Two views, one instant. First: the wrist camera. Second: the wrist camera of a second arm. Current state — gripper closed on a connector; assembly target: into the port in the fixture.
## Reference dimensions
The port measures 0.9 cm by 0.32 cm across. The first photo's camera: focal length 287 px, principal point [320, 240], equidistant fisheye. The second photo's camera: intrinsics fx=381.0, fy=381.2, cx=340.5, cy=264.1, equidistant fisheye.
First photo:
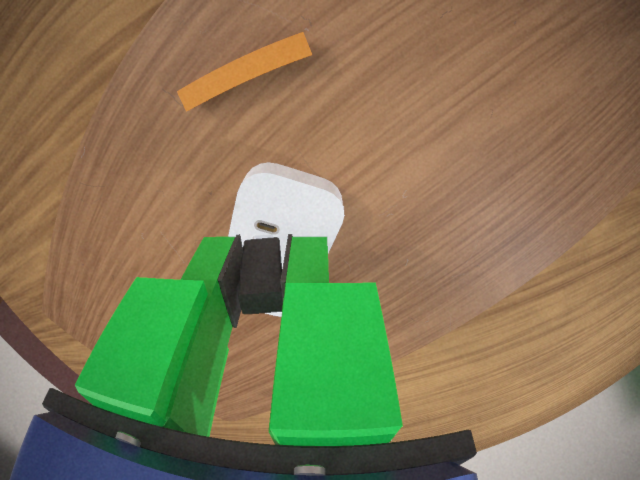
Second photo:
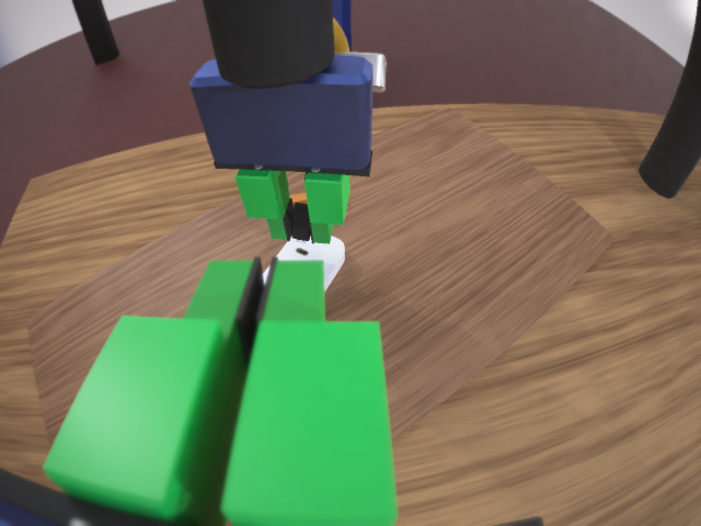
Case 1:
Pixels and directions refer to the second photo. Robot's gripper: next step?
Swing the connector's rear end 9° left, pivoting on its leading end. Turn it 20° clockwise, as seen from its rear end. Shift the connector 1 mm left and 2 mm towards the camera. Then guide it straight in.
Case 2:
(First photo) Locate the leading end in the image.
[262, 237]
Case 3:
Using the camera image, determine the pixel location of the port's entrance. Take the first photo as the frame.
[266, 227]
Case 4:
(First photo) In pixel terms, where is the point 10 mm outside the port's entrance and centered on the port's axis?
[263, 240]
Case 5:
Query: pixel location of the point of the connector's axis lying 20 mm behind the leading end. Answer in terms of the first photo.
[262, 268]
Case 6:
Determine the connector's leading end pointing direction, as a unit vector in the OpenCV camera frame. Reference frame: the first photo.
[-0.16, -0.52, 0.84]
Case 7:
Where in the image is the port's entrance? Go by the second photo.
[301, 251]
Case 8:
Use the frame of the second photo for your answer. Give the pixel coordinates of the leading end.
[301, 241]
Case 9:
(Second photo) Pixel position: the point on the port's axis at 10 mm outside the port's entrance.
[300, 243]
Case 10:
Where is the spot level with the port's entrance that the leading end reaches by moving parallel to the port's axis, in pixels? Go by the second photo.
[302, 249]
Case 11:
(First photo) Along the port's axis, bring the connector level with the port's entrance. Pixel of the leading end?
[266, 223]
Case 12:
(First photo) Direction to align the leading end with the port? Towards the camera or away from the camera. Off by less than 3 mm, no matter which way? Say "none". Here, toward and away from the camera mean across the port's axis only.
none
